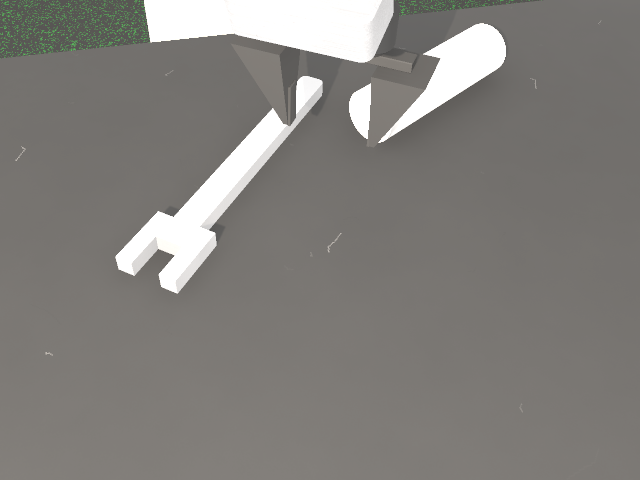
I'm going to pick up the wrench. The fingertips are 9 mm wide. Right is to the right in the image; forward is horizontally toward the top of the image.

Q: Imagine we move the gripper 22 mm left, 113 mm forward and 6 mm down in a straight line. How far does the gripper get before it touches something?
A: All the way
